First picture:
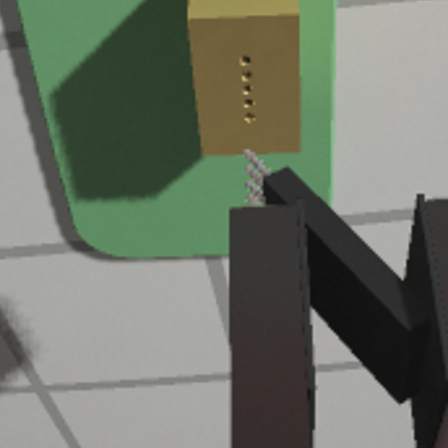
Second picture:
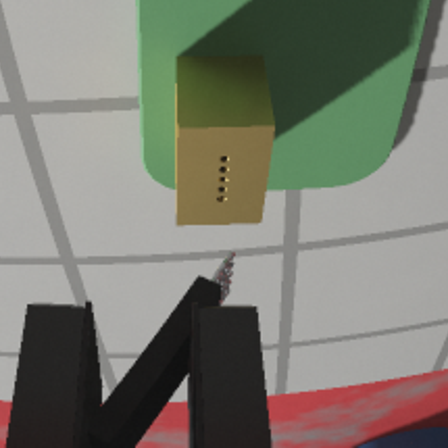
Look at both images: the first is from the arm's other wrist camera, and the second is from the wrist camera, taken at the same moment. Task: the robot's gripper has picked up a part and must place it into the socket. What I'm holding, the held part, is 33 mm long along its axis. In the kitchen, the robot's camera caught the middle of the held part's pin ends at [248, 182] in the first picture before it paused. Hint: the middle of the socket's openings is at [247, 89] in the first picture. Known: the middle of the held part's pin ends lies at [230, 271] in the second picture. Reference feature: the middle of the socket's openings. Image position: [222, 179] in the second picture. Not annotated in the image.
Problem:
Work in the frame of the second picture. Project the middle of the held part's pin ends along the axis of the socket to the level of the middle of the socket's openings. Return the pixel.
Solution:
[222, 179]
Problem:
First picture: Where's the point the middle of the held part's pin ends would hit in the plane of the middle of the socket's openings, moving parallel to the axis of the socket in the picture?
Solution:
[247, 89]
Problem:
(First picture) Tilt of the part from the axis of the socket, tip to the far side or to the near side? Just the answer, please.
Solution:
Far side
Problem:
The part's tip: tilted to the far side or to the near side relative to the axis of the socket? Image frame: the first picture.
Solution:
Far side
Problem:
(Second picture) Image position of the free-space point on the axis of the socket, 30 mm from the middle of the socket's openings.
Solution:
[235, 342]
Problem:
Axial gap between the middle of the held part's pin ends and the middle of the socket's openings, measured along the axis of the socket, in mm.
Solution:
18.0 mm
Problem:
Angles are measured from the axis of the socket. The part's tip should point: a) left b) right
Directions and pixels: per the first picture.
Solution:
b
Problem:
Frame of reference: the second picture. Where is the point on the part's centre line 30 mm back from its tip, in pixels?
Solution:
[113, 435]
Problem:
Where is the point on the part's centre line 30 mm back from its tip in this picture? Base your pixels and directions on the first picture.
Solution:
[399, 343]
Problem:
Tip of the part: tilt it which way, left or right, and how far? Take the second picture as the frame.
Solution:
32° to the left
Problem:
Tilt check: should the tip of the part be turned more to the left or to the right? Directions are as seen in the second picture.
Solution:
left
